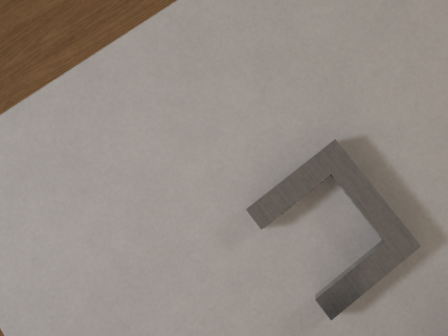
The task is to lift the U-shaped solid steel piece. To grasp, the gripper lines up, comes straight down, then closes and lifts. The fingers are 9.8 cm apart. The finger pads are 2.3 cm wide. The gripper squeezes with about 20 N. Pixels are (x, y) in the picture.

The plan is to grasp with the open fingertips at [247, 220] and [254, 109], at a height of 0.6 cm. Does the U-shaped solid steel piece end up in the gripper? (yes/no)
no
